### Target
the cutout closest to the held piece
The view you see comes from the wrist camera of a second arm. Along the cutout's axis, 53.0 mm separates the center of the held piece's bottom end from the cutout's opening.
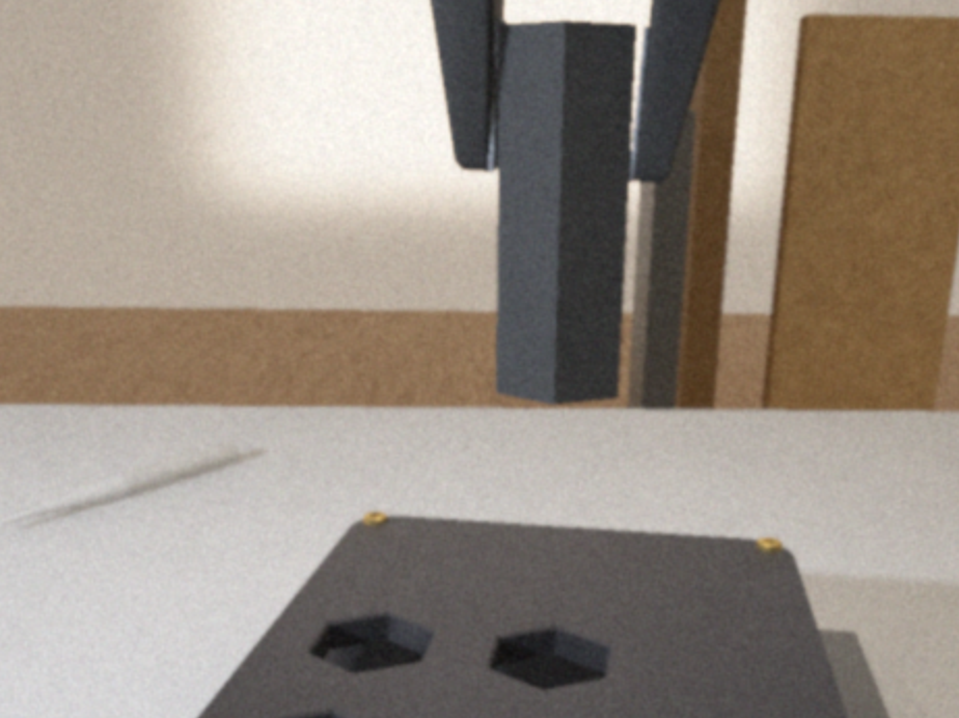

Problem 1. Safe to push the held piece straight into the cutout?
Yes. It's lined up and straight, so guide it straight in.
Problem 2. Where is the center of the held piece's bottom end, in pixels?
(559, 387)
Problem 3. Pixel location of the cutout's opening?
(550, 655)
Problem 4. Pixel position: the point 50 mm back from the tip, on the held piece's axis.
(568, 83)
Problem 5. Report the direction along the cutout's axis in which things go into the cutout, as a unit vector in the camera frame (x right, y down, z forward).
[-0.01, 0.95, 0.31]
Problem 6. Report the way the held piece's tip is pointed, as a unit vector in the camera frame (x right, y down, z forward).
[-0.01, 0.94, 0.33]
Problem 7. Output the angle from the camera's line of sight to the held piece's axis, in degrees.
76 deg
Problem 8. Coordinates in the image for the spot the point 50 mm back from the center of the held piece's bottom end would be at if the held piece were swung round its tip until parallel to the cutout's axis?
(569, 83)
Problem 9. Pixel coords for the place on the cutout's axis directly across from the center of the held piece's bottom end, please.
(559, 387)
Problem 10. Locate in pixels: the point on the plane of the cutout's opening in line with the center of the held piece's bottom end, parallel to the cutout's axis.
(550, 655)
